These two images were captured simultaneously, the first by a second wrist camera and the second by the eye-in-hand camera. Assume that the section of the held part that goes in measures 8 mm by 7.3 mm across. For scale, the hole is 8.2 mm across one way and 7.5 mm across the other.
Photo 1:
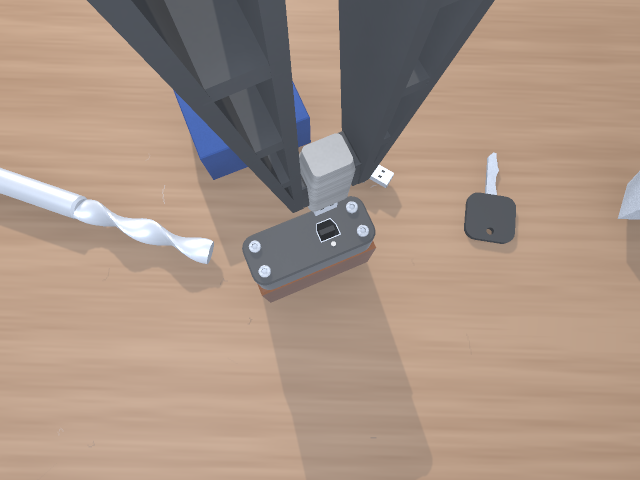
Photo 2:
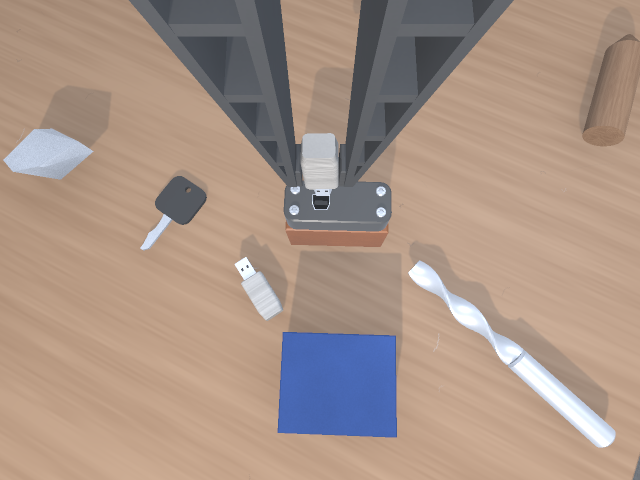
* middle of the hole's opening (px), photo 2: [321, 202]
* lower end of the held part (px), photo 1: [321, 202]
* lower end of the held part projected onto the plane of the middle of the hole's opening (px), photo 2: [323, 207]
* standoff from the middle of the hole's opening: 27.4 mm
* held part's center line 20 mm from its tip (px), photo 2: [321, 168]
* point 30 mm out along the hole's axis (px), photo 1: [329, 206]
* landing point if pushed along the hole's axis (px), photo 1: [321, 224]
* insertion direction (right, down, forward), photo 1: [-0.01, 0.24, 0.97]
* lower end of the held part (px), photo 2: [322, 188]
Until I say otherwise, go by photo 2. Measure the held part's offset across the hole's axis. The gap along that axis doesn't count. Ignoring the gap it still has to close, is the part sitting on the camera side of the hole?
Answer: Yes
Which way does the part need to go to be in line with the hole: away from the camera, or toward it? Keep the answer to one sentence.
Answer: It needs to go away from the camera.
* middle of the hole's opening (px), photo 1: [327, 229]
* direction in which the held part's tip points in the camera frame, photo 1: [-0.03, 0.23, 0.97]
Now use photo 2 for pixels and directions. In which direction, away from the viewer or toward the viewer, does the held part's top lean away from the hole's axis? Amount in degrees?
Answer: away, 1 degree
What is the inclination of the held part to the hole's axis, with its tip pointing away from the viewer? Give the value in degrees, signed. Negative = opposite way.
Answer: -1
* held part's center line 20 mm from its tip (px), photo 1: [324, 181]
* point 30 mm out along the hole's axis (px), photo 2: [319, 179]
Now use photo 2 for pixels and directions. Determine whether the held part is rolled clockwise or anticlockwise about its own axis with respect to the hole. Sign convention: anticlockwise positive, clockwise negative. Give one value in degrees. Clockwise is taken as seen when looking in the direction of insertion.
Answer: 2
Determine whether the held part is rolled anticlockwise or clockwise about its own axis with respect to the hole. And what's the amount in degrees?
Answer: anticlockwise, 2 degrees
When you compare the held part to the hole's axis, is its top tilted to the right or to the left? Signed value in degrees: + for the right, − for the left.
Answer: -1
